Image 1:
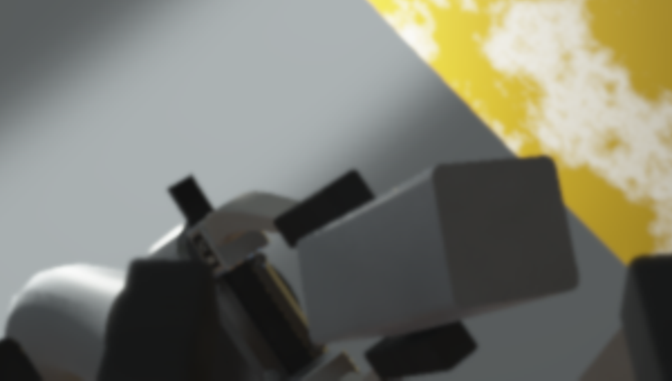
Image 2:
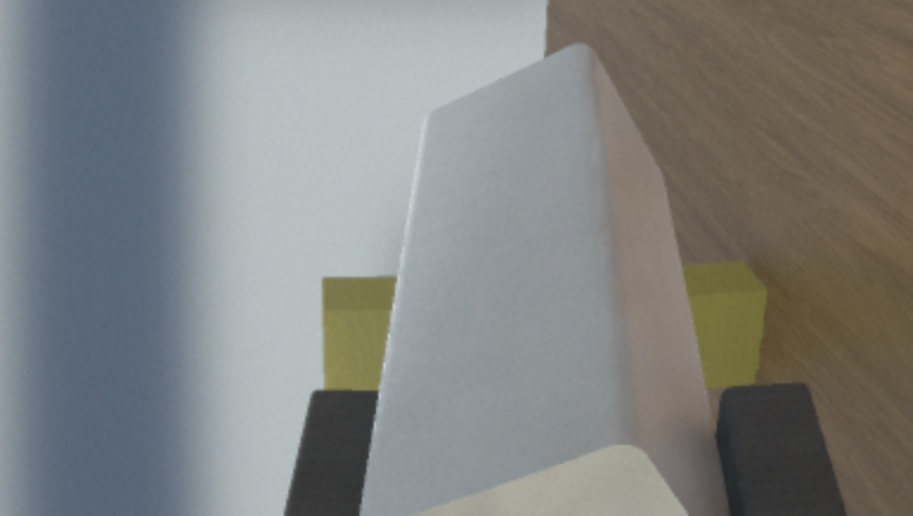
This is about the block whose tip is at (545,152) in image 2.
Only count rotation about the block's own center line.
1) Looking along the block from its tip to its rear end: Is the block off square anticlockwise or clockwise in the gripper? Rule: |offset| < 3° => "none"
Clockwise

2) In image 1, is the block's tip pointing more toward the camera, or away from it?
Toward

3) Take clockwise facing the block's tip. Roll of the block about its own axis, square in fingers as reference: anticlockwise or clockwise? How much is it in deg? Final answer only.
Clockwise, 27.3°

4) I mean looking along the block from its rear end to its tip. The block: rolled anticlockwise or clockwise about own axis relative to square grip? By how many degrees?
Anticlockwise, 27.3°

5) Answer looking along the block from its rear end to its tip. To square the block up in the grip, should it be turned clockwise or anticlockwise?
Clockwise
